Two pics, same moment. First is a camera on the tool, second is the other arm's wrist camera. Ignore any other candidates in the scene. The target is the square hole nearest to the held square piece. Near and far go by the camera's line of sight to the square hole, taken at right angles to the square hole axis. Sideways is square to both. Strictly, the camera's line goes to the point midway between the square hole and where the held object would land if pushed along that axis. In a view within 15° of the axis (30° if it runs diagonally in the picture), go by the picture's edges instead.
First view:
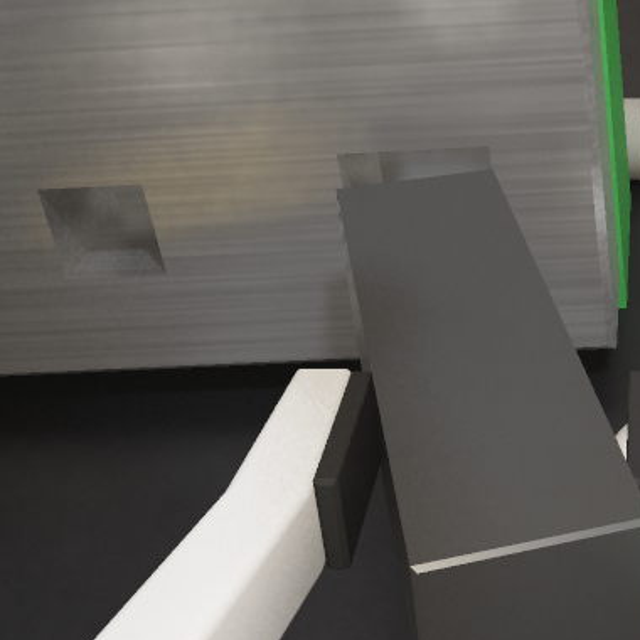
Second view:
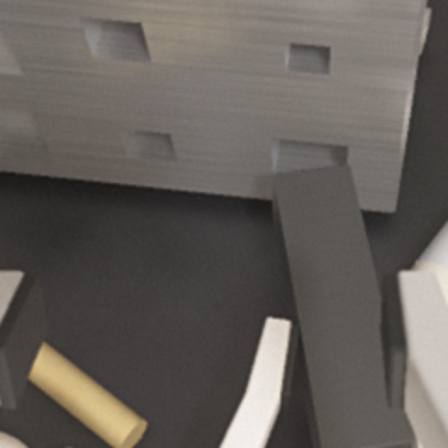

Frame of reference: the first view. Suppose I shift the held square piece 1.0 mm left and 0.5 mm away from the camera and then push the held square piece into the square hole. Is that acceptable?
Not yet. Tilt the held square piece's back end 16 deg left and 7 deg away from the camera, pivoting on its tip. Roll it 3 deg counterclockwise, as seen from its back end. Then make that move, and push it straight in.
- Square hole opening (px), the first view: (423, 217)
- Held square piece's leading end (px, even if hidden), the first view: (421, 245)
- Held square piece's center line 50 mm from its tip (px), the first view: (489, 466)
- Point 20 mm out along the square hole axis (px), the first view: (398, 292)
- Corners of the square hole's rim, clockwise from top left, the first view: (336, 154), (488, 146), (505, 277), (361, 284)
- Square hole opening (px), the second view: (309, 162)
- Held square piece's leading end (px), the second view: (309, 188)
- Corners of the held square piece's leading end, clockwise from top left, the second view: (274, 173), (347, 164), (342, 202), (273, 210)
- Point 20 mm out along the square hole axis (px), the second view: (300, 225)
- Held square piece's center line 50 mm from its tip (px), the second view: (344, 360)
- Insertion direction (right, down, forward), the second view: [0.12, -0.84, 0.52]
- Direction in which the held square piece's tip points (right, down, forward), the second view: [-0.17, -0.83, 0.52]
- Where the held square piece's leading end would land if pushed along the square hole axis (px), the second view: (313, 162)
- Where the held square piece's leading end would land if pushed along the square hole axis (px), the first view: (431, 216)
